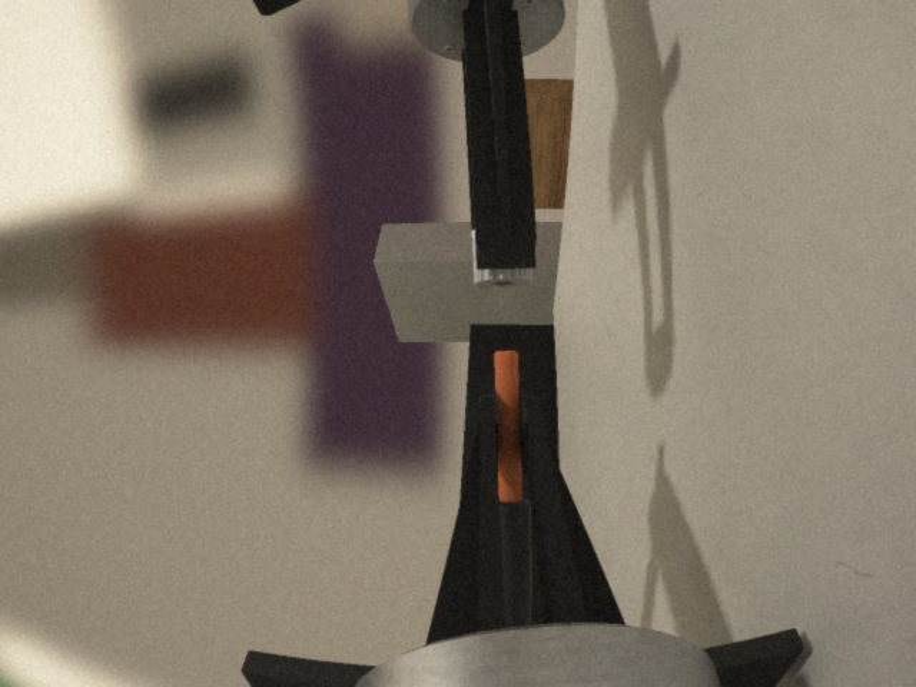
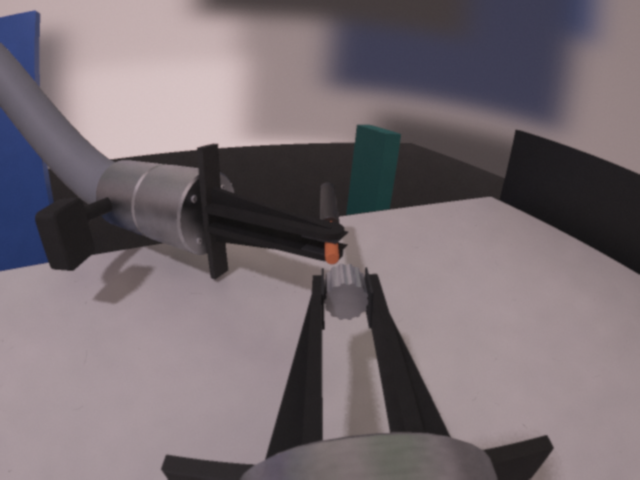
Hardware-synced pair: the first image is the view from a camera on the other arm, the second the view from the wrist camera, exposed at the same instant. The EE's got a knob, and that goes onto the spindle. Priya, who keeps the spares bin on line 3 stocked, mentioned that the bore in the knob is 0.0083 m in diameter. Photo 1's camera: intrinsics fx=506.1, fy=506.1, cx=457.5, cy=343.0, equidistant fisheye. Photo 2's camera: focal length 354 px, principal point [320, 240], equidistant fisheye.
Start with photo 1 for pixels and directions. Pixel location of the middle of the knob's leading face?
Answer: [503, 283]
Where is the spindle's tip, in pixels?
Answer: [505, 351]
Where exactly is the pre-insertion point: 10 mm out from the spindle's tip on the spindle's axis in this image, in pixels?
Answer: [504, 322]
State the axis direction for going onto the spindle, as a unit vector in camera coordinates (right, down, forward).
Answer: [0.04, 1.00, -0.06]
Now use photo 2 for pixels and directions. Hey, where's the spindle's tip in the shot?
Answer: [332, 259]
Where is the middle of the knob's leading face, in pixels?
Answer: [344, 281]
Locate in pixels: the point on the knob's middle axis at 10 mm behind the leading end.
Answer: [345, 291]
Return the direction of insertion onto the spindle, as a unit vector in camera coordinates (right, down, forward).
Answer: [0.00, -0.40, 0.92]
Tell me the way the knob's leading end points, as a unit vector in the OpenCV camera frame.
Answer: [0.00, -0.40, 0.92]
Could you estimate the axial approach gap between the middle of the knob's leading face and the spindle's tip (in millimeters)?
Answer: 25
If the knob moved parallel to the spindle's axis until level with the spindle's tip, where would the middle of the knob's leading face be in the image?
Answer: [341, 259]
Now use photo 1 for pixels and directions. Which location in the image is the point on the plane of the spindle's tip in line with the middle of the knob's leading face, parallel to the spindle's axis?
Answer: [506, 352]
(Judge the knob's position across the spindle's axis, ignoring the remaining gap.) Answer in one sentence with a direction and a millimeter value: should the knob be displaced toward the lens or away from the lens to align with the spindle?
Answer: It should be displaced 6 mm toward the lens.
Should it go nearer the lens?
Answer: Yes
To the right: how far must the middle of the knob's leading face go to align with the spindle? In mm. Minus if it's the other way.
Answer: 0
